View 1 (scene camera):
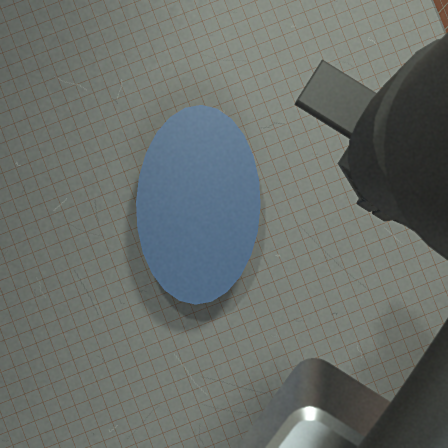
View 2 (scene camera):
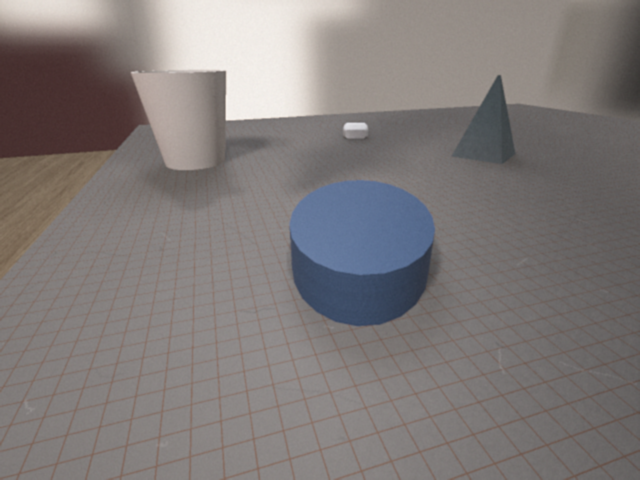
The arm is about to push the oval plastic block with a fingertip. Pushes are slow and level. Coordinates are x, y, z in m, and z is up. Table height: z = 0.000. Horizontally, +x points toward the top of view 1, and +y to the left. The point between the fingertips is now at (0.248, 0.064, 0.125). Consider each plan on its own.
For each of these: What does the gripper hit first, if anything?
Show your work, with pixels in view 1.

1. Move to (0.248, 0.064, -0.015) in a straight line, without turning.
Path of the gripper's tip: (381, 194) to (329, 213)
Height above the table: 0.125 m to -0.015 m
After 0.125 m, a finger hits the table at (335, 229).
Answer: The table

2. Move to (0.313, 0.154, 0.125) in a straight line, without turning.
Path of the gripper's tip: (381, 194) to (155, 33)
Height above the table: 0.125 m to 0.125 m
Nothing is in the way.
Answer: Nothing
